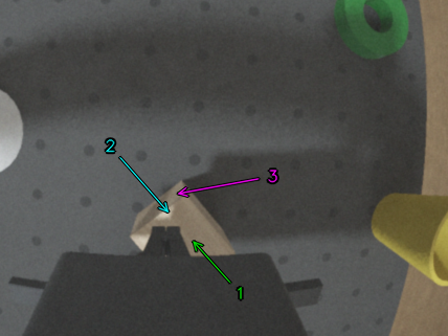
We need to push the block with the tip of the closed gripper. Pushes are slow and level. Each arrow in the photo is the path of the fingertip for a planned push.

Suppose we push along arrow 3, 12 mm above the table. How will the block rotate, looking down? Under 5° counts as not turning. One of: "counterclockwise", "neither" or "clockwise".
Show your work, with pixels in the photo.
The push goes from (258, 178) to (178, 193).
In the photo, it goes mostly left.
The center of mass is at (181, 232). Projected to the push's height, it's at (180, 226).
The push's line passes above the center of mass.
Pushing left, above the center of mass, turns it counterclockwise.
Answer: counterclockwise
